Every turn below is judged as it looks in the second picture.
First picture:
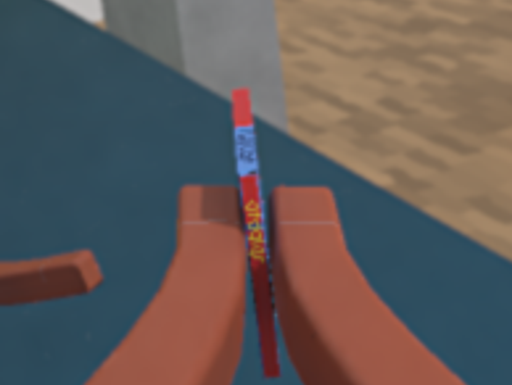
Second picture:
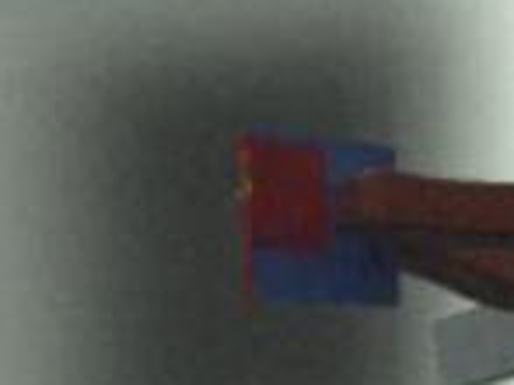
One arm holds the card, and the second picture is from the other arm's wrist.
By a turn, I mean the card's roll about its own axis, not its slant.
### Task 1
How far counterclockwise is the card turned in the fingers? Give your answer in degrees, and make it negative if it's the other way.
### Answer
-8
